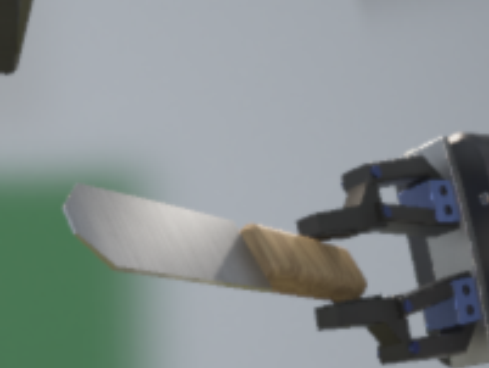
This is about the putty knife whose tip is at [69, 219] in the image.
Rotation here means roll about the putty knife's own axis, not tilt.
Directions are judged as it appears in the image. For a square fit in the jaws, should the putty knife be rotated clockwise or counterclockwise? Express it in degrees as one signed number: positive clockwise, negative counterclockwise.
25
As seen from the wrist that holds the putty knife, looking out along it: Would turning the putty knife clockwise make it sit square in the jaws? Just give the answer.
No
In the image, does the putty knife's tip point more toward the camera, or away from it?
Toward
